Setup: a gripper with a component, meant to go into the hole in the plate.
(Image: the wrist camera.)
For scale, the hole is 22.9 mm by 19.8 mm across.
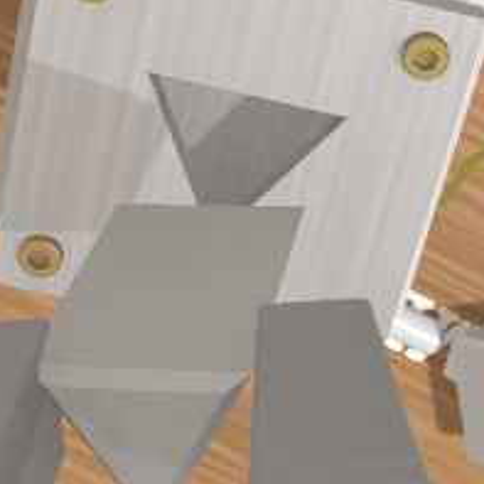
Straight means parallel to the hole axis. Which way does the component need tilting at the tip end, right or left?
Left
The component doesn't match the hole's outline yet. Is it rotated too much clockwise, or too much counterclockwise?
It's rotated too much counterclockwise.
